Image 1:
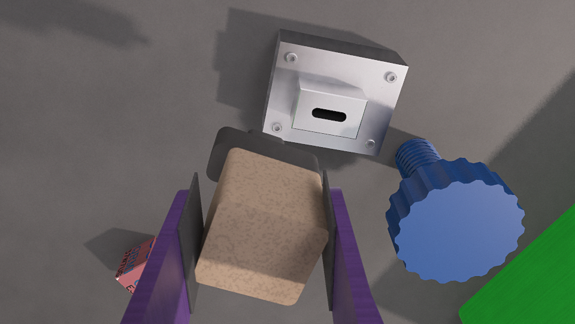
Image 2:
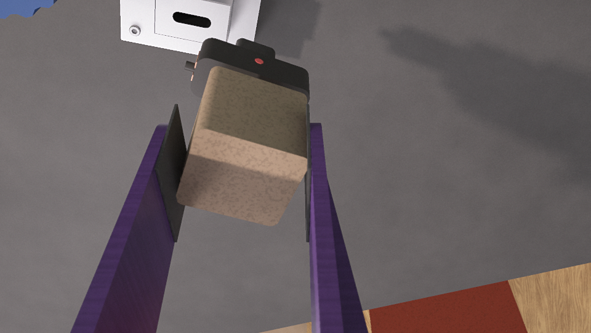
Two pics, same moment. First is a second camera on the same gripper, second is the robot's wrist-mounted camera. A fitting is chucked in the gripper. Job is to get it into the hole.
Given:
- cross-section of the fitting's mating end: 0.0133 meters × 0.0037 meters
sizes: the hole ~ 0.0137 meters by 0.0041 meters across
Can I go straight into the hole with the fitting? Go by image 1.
No. Turn the fitting 9 degrees counterclockwise, as seen from its tail end. Shift the fitting 23.8 mm right and 3.2 mm away from the camera. Then guide it straight in.
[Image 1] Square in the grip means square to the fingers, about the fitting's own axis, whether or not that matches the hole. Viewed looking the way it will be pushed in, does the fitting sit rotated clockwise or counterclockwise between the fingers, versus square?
clockwise
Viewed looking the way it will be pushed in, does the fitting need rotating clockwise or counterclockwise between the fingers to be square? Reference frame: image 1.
counterclockwise
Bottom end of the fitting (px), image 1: (265, 137)
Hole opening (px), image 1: (329, 114)
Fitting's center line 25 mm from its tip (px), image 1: (263, 174)
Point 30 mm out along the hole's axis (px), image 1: (339, 151)
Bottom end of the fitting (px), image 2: (255, 47)
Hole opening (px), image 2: (191, 20)
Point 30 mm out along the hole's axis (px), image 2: (175, 62)
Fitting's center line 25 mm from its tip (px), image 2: (250, 90)
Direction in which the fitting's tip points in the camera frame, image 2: [0.00, -0.68, 0.74]
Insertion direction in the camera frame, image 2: [0.01, -0.67, 0.74]
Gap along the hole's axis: 19.3 mm
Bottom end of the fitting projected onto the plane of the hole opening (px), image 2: (259, 21)
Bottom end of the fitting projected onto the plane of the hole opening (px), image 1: (266, 115)
